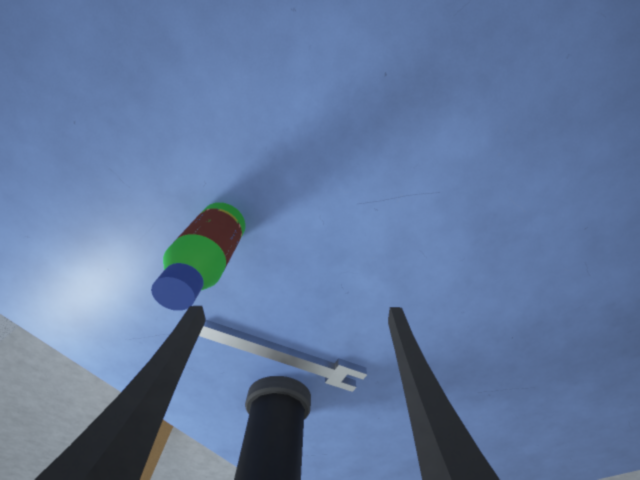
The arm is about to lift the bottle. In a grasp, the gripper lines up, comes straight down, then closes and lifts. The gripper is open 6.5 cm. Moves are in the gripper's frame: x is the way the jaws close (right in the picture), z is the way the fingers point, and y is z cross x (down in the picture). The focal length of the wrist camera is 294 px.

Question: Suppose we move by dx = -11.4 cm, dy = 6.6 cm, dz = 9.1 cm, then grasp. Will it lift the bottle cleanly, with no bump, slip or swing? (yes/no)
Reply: no

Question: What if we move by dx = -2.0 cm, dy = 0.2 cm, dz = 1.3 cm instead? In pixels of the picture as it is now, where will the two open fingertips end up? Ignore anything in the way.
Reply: (165, 292) and (329, 293)

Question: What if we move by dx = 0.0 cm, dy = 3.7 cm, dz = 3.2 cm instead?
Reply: (240, 324) and (368, 325)
